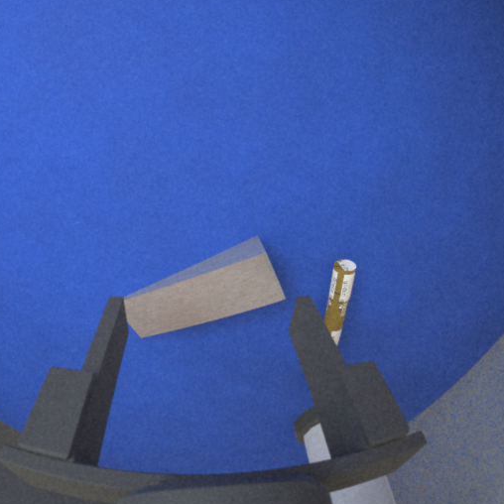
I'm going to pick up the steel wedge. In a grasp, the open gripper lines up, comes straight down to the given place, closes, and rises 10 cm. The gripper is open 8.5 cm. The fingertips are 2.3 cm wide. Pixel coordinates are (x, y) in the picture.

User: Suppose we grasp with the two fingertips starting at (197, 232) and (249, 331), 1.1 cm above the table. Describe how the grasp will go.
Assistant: It's held firmly, and lifts cleanly.
